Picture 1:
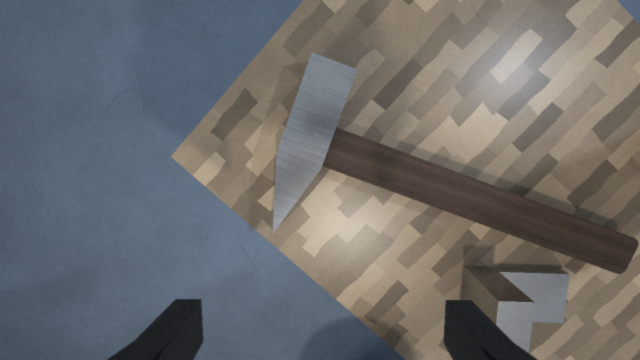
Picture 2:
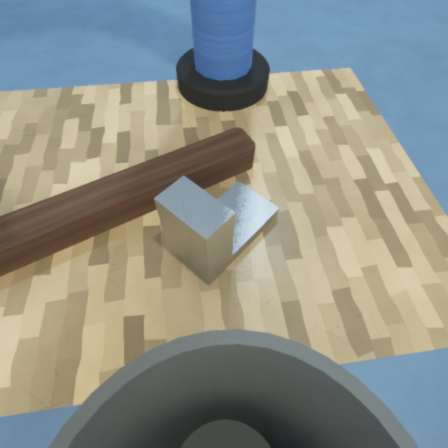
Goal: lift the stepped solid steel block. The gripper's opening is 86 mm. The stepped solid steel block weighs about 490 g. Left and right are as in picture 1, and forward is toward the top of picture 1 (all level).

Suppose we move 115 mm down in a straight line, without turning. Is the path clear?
Yes
